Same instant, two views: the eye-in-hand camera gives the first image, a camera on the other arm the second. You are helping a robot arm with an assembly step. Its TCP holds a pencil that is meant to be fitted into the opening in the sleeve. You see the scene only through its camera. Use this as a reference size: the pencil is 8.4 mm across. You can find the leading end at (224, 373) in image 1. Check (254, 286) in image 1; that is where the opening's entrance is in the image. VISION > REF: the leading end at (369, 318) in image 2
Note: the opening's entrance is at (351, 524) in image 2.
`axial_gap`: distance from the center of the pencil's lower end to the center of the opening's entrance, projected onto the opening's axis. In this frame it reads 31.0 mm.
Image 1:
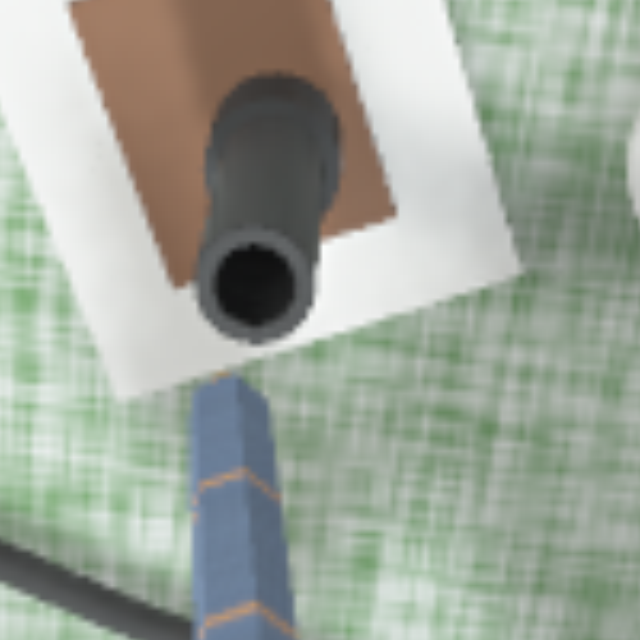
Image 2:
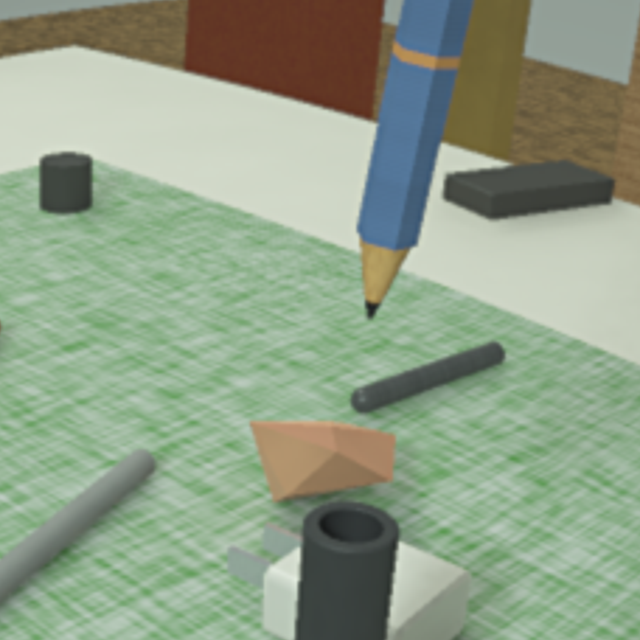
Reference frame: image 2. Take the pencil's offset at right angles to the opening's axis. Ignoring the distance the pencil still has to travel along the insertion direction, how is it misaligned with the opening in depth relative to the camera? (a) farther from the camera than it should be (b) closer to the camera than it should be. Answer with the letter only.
a
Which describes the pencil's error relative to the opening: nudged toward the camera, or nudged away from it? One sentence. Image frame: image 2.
It's nudged away from the camera.
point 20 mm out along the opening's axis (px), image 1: (245, 348)
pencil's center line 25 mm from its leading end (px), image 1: (232, 466)
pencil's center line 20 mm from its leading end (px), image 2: (399, 177)
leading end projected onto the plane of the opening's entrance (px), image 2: (348, 517)
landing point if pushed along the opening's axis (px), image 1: (241, 273)
